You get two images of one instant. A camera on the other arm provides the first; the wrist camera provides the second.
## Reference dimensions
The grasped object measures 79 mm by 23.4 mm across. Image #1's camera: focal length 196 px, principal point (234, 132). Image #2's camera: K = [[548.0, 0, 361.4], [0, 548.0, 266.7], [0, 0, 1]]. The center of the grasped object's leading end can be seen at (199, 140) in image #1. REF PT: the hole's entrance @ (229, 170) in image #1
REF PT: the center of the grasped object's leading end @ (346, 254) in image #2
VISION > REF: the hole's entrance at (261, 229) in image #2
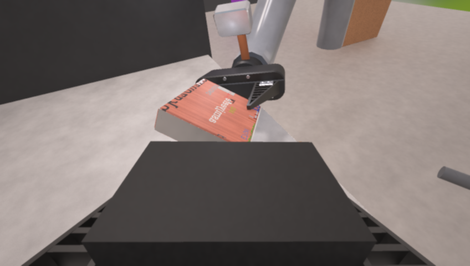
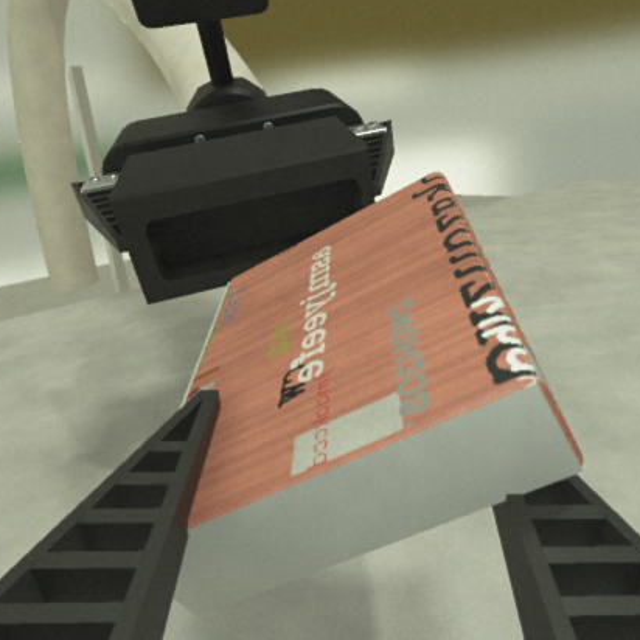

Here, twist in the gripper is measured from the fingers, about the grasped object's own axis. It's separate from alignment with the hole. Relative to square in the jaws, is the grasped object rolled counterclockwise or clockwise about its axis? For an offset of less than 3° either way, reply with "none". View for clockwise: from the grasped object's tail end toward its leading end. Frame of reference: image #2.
counterclockwise

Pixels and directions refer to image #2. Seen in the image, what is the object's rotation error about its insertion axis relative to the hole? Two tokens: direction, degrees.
anticlockwise 21.8

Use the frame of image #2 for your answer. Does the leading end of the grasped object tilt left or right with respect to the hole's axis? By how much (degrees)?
13.3° right

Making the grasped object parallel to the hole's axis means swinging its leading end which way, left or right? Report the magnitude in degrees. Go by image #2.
13.3° left
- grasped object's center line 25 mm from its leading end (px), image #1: (209, 126)
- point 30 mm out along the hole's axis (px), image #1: (229, 145)
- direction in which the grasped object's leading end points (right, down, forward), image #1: [-0.22, 0.48, -0.85]
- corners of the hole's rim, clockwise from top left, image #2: (142, 222), (358, 176), (367, 235), (163, 282)
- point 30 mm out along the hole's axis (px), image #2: (269, 262)
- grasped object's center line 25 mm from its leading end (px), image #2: (346, 294)
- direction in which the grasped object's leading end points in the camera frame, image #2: [-0.02, -0.47, 0.88]
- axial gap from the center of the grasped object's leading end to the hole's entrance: 37.3 mm
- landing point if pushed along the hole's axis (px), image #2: (324, 215)
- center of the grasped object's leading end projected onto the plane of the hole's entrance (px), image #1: (190, 170)
